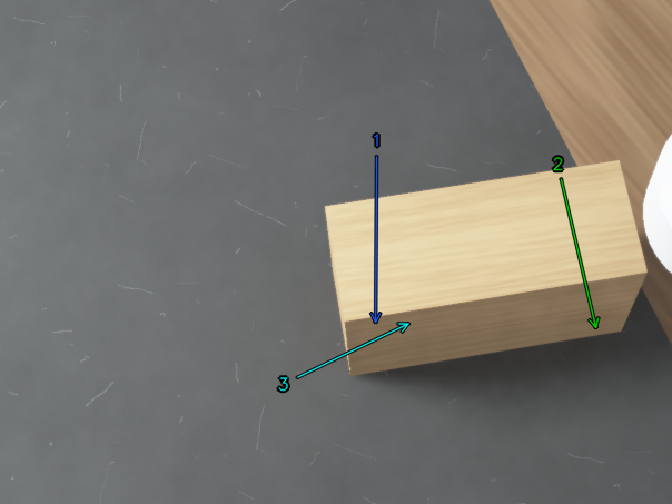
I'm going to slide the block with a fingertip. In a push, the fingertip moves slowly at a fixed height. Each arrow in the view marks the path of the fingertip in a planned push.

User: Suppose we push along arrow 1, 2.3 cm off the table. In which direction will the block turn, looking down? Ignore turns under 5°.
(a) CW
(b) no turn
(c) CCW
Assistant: c
